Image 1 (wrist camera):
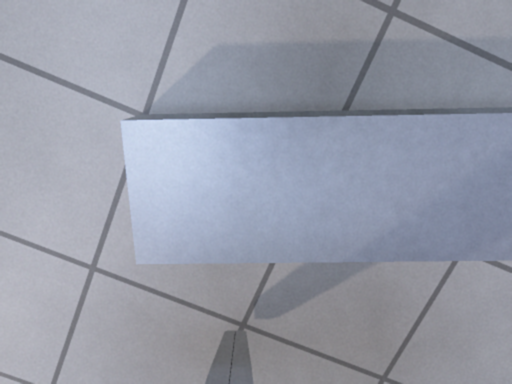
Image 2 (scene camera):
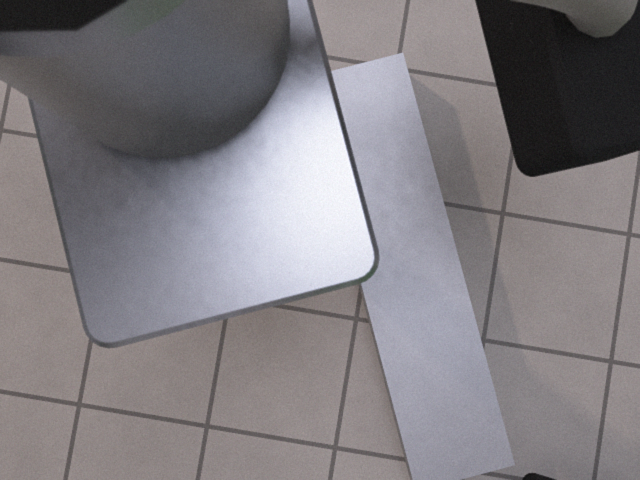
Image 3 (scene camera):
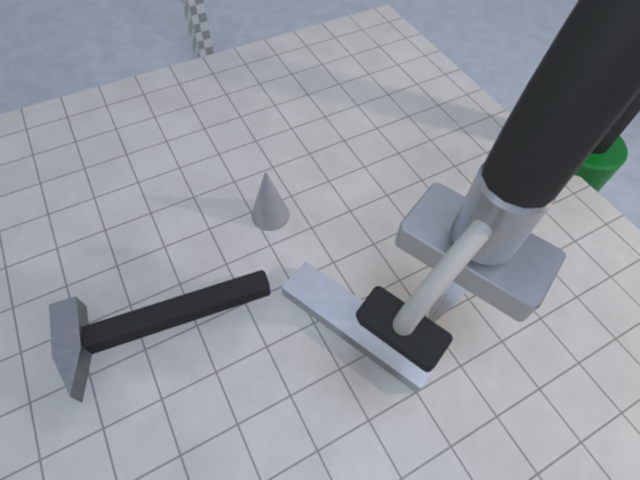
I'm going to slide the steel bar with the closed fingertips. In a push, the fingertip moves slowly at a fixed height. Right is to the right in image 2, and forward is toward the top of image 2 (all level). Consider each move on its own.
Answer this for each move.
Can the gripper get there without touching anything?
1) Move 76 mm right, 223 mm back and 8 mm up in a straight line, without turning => No
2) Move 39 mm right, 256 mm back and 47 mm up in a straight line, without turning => Yes
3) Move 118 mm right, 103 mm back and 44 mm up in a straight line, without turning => Yes
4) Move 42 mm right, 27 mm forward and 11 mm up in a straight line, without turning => No
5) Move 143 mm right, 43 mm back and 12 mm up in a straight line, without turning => No
